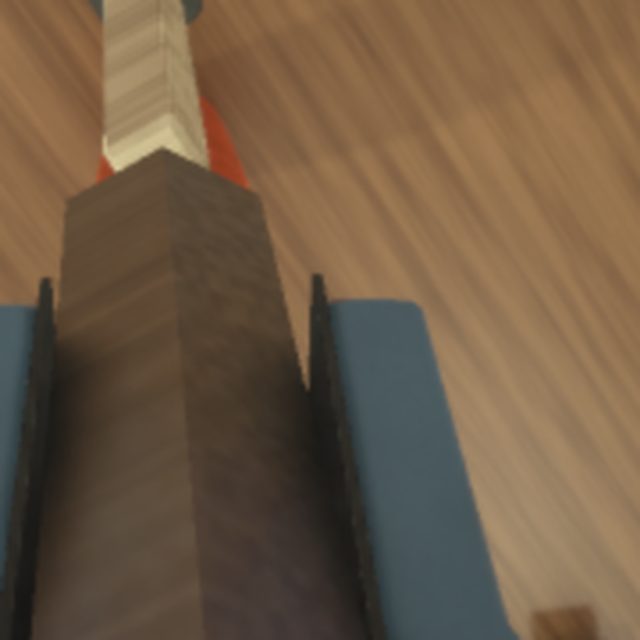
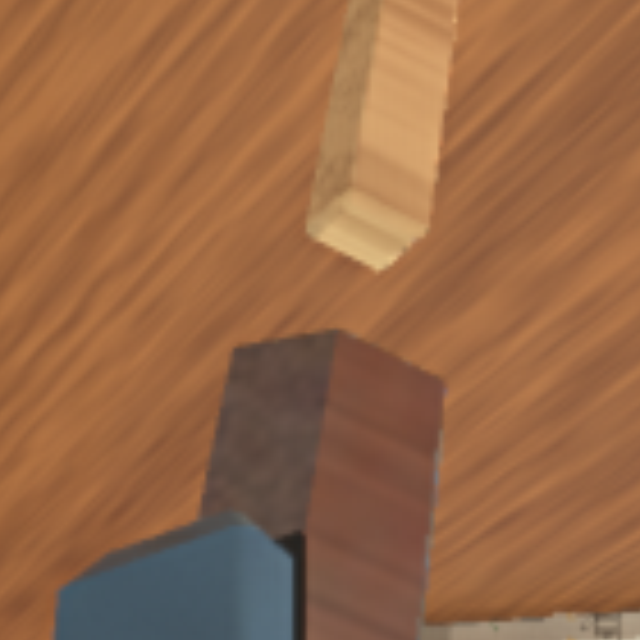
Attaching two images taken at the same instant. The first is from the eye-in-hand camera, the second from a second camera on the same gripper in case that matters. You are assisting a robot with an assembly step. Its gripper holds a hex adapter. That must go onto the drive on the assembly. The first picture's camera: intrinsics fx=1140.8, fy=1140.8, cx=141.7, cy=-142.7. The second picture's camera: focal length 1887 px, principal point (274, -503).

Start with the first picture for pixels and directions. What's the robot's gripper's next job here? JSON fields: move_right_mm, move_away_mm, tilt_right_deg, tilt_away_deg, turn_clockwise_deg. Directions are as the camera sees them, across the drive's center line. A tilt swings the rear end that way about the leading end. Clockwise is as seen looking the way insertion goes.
{"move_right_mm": 0.1, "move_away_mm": 0.1, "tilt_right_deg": 0, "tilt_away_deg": 0, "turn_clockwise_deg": 0}
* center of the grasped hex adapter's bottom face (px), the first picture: (163, 245)
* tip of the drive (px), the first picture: (158, 167)
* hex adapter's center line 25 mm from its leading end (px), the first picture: (186, 547)
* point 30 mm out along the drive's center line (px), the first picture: (181, 454)
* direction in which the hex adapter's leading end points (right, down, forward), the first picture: [-0.02, -0.23, 0.97]
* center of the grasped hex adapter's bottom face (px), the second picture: (338, 394)
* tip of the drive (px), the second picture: (365, 238)
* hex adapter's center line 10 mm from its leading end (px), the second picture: (313, 558)
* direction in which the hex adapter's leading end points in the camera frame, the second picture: [0.18, -0.56, 0.81]
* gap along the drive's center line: 10.9 mm
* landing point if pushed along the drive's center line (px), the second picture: (364, 238)
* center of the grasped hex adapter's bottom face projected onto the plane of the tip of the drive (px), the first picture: (157, 166)
